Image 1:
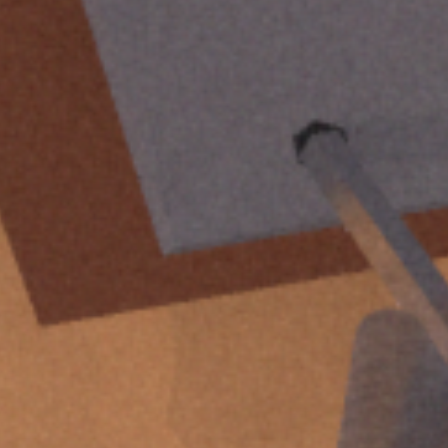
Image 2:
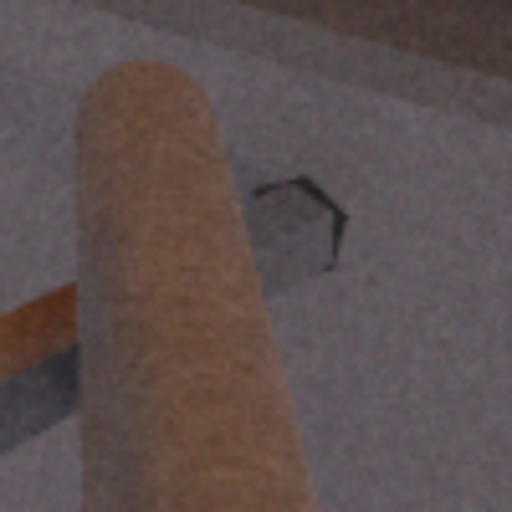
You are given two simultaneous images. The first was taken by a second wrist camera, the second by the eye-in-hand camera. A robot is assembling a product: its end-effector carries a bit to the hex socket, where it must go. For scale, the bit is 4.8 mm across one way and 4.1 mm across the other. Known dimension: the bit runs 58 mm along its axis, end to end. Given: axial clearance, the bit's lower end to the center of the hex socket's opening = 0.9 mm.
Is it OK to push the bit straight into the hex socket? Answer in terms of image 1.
Not yet. Swing the bit's tail end 20° left, pivoting on its tip. Turn it 16° clockwise, as seen from its tail end. Then push it straight in.
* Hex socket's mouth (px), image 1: [321, 146]
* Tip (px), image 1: [323, 151]
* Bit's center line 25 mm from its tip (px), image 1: [429, 303]
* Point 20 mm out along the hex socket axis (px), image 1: [317, 270]
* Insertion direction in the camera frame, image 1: [-0.09, -0.56, 0.82]
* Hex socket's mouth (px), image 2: [294, 229]
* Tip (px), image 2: [292, 232]
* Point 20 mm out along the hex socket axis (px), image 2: [312, 389]
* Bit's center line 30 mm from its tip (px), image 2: [81, 342]
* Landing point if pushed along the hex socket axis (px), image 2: [291, 227]
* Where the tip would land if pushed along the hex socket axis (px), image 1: [323, 146]
